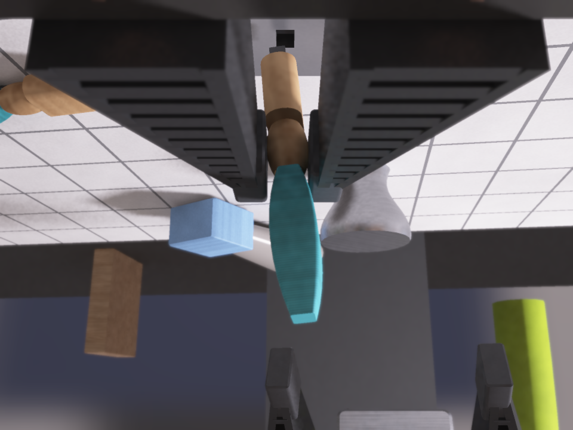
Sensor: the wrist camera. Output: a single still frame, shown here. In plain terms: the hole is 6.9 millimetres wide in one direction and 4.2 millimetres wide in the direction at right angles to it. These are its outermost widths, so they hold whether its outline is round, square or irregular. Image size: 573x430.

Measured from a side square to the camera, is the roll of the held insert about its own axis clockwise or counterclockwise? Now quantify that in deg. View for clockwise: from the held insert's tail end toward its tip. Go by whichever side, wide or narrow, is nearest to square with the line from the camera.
Counterclockwise, 3°
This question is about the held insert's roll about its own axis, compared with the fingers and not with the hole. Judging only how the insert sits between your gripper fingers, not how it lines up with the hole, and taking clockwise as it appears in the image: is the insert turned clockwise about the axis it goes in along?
No
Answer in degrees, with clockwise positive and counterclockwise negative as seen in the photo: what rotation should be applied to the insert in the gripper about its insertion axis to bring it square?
+6°
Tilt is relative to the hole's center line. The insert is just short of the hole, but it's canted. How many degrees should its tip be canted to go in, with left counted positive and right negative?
-5°
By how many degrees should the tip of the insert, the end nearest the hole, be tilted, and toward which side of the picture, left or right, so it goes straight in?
5° to the right
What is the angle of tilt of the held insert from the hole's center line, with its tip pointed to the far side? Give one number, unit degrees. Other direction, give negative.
7
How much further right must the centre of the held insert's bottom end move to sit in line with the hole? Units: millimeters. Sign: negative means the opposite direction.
1.5
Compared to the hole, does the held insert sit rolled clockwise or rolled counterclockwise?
Counterclockwise
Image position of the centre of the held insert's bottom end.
(278, 55)
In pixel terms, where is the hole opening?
(285, 39)
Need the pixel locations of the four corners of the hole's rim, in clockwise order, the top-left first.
(275, 29), (294, 29), (294, 47), (276, 47)
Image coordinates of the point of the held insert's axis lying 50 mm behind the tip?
(298, 261)
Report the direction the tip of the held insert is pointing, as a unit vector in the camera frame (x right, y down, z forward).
[-0.08, -0.91, 0.40]
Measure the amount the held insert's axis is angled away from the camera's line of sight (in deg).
50°
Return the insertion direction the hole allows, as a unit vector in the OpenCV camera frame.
[0.00, -0.96, 0.29]
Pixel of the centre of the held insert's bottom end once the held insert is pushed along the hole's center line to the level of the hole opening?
(278, 39)
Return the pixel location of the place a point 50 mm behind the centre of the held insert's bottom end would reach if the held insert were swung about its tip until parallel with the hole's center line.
(277, 269)
